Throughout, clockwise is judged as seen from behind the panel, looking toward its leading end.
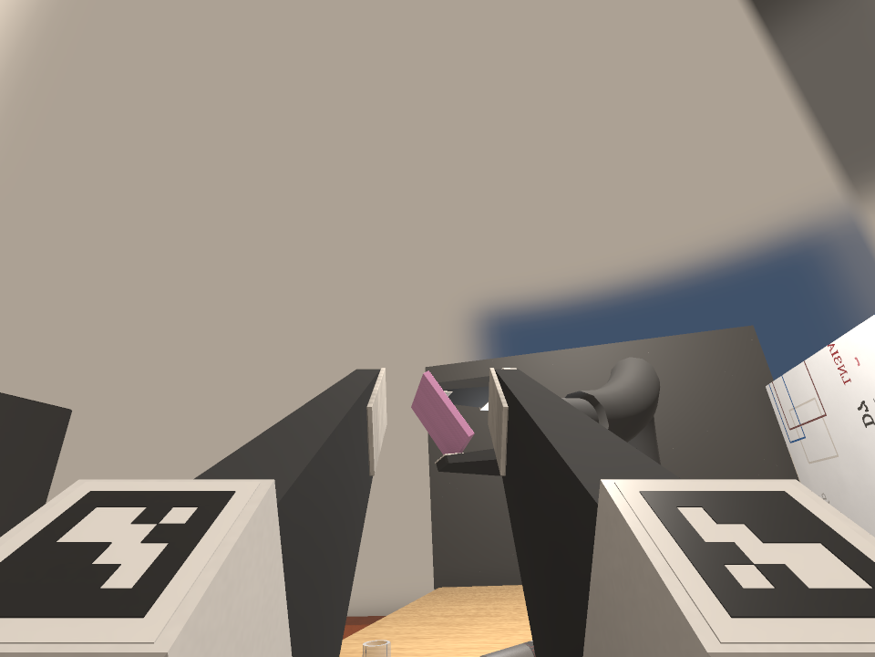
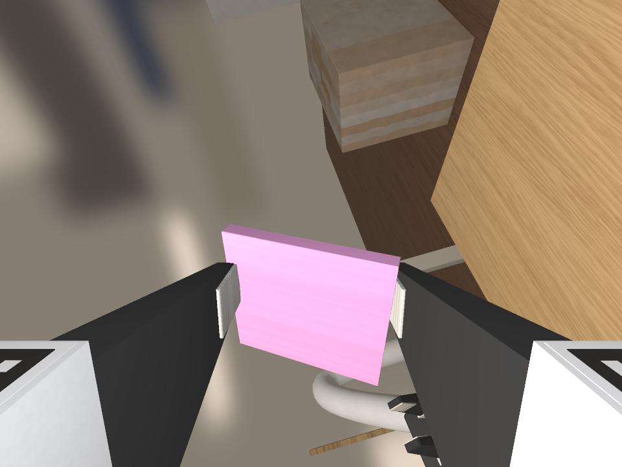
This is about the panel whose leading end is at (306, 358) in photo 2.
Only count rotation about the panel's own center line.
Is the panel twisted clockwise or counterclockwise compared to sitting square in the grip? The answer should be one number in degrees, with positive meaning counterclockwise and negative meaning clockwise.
-20
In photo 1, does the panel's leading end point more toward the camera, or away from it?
Toward
